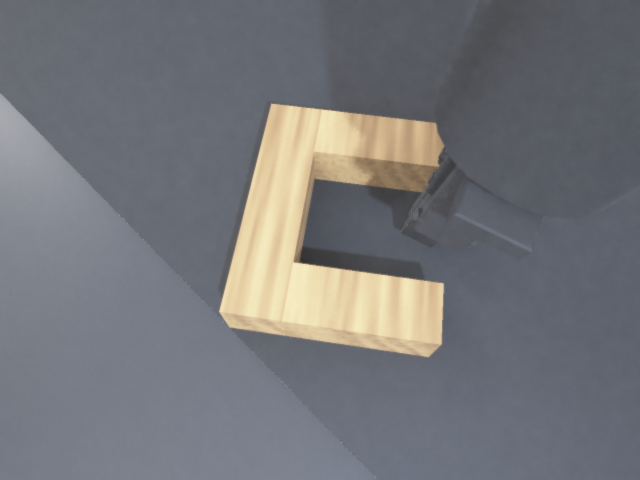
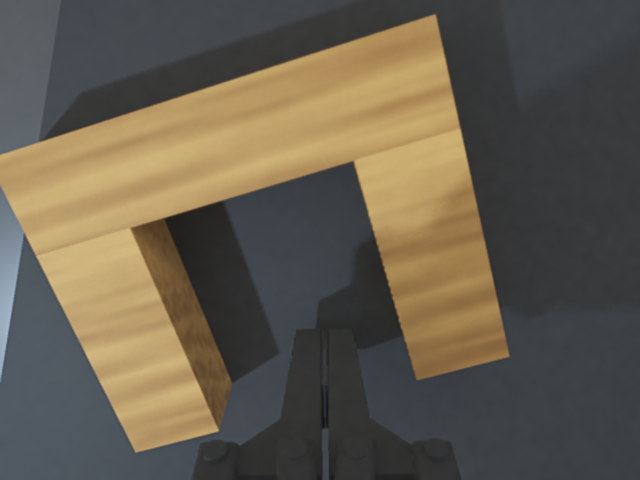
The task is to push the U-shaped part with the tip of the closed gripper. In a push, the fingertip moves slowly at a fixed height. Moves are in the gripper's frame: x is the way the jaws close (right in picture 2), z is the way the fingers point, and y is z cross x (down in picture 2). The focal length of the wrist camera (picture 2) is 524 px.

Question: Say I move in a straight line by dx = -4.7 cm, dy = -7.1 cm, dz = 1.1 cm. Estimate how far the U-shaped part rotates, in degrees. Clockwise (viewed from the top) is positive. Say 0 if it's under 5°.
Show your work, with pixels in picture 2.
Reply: The push goes from (324, 350) to (113, 68).
In picture 2, it goes mostly up.
The center of mass is at (259, 222).
The push's line passes left of the center of mass.
Pushing up, left of the center of mass, turns it clockwise.
Answer: 16
